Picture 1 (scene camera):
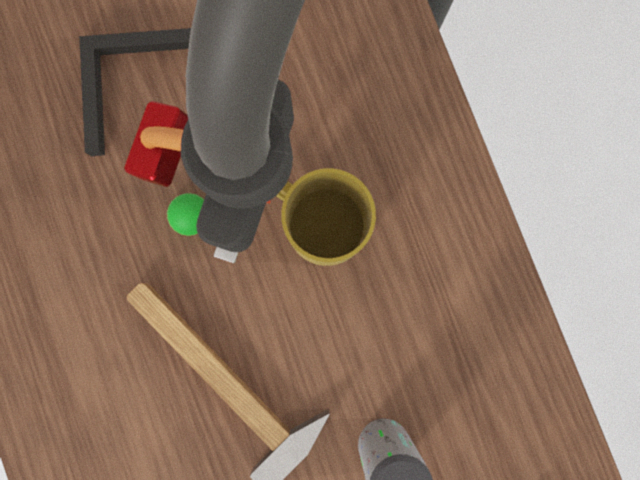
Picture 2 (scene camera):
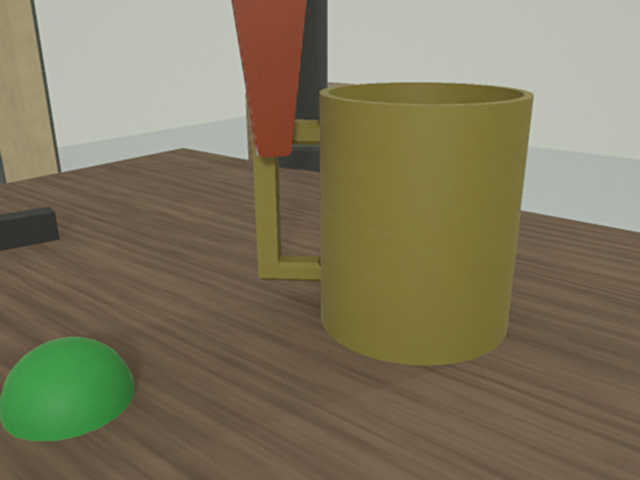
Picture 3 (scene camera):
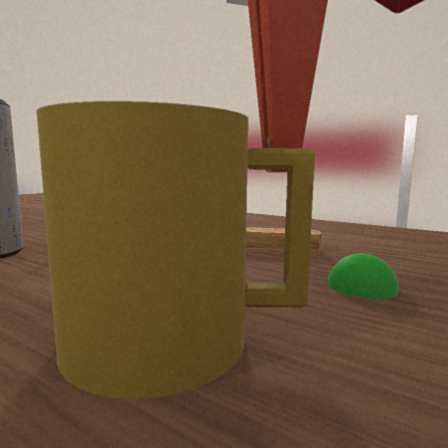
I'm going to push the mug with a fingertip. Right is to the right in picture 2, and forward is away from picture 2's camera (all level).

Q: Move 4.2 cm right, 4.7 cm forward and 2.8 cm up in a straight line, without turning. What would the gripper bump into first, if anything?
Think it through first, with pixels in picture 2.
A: Path of the gripper's tip: [272, 154] to [371, 70]
Height above the table: 7.8 cm to 10.7 cm
After 0.4 cm, a finger hits the mug at [293, 128].
Answer: The mug
